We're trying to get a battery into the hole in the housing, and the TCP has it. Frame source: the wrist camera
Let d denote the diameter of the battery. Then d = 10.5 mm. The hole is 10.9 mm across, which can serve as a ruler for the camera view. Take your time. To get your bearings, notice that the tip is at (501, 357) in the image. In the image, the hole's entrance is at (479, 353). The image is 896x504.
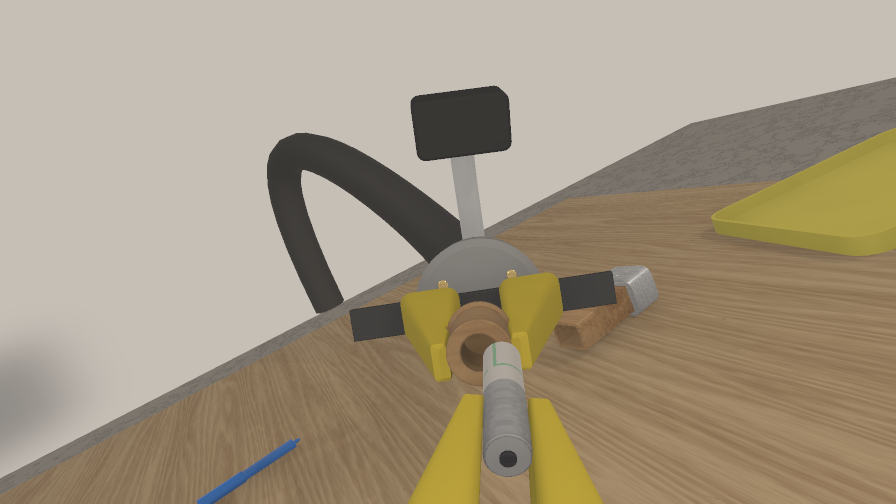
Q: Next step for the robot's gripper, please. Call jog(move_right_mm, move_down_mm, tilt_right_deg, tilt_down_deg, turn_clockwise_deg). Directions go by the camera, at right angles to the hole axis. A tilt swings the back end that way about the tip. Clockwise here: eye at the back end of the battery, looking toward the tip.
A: jog(-6.2, -0.6, 0, -14, 0)

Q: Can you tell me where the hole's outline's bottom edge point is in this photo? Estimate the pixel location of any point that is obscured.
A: (479, 372)

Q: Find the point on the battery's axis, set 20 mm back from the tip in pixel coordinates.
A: (504, 395)

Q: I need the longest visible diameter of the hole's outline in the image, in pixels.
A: 38

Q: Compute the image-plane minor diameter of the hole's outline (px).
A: 37

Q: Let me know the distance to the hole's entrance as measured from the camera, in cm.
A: 16.6 cm

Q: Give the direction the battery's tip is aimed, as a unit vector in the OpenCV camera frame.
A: [0.06, -0.29, 0.96]

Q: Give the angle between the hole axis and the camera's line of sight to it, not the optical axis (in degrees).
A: 13

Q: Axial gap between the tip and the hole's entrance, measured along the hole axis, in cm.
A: Can't tell exactly from nearly end-on: probably 0.00 to 1.60 cm. A look from the side would settle it.

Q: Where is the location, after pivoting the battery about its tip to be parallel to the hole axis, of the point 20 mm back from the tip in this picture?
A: (504, 377)

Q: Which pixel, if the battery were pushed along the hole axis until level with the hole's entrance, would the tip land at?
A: (501, 355)
